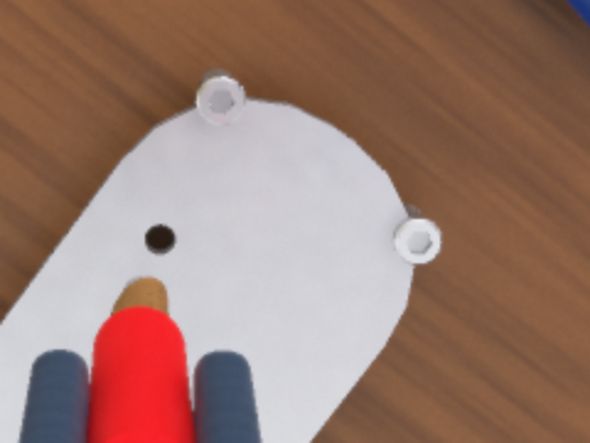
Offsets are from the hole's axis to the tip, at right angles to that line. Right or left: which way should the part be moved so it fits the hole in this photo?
right
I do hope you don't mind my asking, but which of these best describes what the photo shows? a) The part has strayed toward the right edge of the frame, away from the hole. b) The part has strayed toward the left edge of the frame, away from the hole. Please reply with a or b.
b
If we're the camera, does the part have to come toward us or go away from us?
toward us
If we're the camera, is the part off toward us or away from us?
away from us
